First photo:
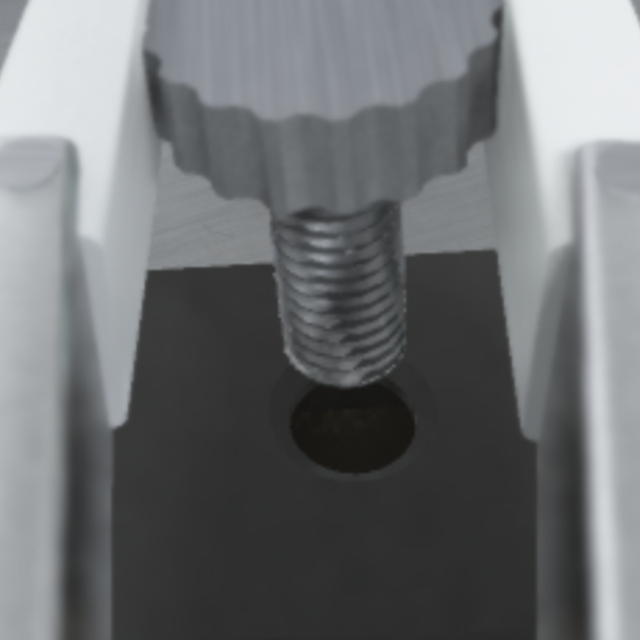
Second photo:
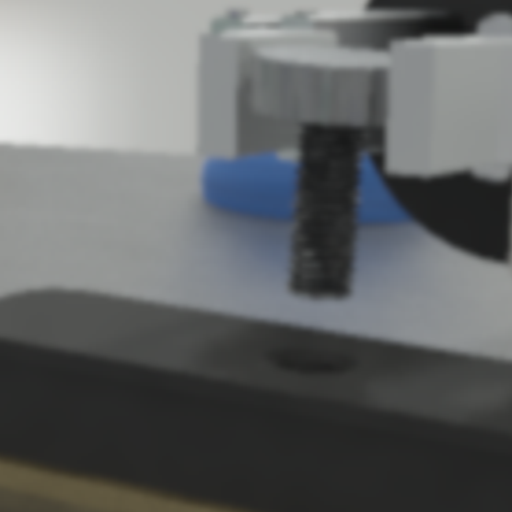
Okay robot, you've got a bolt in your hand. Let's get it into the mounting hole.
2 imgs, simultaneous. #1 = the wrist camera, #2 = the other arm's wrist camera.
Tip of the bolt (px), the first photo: [345, 342]
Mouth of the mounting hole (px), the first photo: [351, 409]
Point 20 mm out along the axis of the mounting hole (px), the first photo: [346, 278]
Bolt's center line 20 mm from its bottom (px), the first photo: [332, 190]
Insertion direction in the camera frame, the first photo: [0.12, 0.76, 0.63]
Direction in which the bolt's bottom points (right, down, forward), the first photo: [0.14, 0.78, 0.60]
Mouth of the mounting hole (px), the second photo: [310, 361]
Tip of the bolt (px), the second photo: [319, 292]
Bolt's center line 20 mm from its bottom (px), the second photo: [328, 177]
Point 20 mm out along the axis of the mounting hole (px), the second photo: [318, 246]
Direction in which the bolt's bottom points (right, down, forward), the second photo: [-0.06, 0.98, 0.21]
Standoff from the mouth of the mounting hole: 11.8 mm
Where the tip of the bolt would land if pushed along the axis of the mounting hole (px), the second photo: [314, 360]
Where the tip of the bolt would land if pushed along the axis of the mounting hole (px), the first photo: [348, 416]
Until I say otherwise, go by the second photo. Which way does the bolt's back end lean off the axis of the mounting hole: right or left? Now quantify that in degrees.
1° right
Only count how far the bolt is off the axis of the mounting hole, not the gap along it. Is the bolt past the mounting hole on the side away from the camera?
Yes
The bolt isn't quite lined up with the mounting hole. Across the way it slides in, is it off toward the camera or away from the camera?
away
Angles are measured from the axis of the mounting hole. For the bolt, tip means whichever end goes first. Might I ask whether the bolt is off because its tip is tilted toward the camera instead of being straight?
No
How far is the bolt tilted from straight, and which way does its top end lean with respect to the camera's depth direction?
2 degrees, top end toward the camera
